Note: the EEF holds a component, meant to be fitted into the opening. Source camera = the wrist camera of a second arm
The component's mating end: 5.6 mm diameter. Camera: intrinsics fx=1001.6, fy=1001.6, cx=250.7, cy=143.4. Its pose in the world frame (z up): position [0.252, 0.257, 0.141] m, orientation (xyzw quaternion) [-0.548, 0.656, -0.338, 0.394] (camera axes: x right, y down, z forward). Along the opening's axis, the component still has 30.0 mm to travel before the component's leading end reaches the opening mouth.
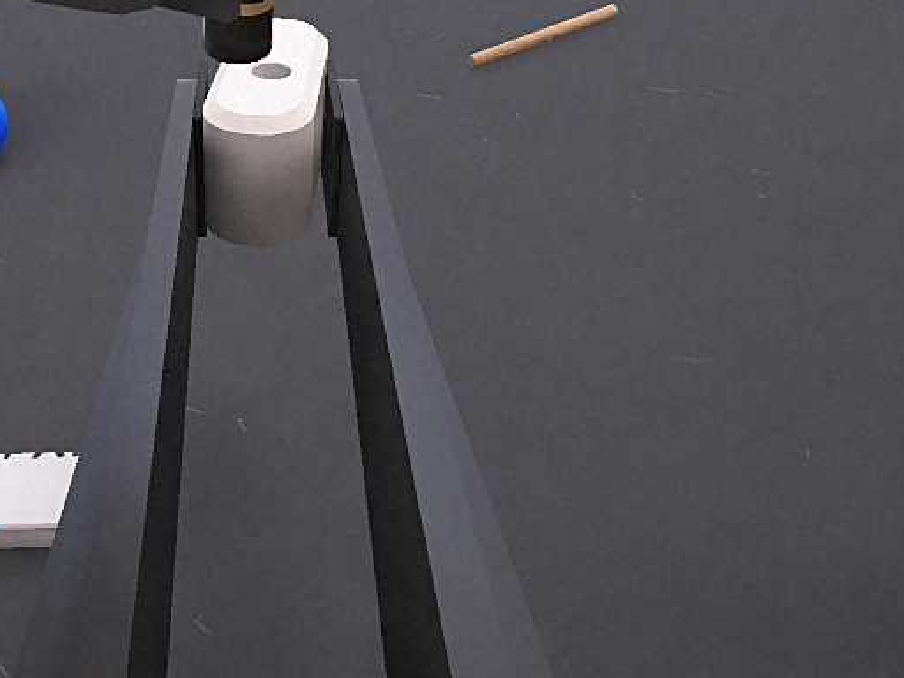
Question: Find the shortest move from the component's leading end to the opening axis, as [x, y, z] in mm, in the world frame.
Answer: [58.4, -9.7, 1.3]

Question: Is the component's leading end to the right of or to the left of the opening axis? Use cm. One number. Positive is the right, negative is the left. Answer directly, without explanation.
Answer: -0.36
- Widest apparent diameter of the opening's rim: 40 px
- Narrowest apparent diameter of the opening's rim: 17 px
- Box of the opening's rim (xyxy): [251, 61, 291, 79]
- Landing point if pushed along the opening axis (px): [239, 333]

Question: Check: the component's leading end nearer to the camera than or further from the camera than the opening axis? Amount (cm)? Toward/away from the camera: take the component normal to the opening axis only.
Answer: 5.91 cm nearer

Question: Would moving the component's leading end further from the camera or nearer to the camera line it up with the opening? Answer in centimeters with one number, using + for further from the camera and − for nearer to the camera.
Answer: 5.91
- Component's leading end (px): [237, 50]
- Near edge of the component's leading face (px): [237, 64]

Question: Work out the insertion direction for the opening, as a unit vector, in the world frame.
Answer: [0.05, 0.14, -0.99]

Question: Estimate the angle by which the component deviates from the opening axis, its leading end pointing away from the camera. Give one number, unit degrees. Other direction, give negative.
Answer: 1

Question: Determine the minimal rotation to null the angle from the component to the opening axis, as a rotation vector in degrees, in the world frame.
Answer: [-1, 1, 0]
